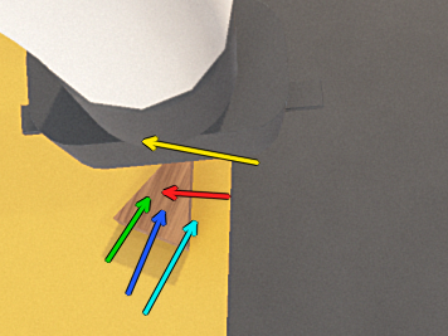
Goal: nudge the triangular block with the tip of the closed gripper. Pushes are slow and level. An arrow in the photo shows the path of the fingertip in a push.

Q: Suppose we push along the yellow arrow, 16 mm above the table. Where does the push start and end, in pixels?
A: From (257, 162) to (144, 141)

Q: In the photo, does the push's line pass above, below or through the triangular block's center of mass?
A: Above it

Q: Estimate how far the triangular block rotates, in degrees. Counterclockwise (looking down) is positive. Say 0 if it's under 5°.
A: 47
